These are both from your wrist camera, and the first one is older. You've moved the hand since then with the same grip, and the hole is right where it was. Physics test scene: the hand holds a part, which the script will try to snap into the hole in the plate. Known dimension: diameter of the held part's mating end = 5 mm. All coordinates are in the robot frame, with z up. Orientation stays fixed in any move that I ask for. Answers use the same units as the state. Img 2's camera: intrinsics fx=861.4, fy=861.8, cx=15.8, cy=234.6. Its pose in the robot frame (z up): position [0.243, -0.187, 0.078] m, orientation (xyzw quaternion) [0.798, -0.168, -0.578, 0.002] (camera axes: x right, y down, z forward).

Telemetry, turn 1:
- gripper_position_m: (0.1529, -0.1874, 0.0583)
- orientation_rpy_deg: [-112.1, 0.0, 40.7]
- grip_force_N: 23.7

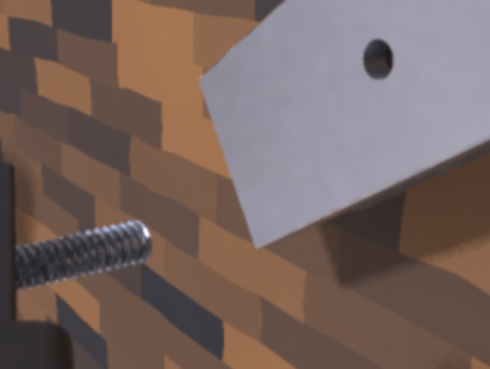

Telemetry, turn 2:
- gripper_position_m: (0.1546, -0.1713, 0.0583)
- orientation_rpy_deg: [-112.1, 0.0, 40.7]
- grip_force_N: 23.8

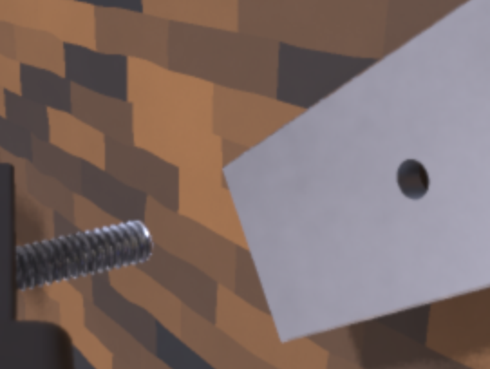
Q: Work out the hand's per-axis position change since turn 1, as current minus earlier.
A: (0.0017, 0.0161, 0.0000)
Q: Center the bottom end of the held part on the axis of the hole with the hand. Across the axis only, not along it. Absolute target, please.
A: (0.1546, -0.1713, 0.0583)
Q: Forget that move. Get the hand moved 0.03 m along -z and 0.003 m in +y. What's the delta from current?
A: (0.0000, 0.0030, -0.0300)
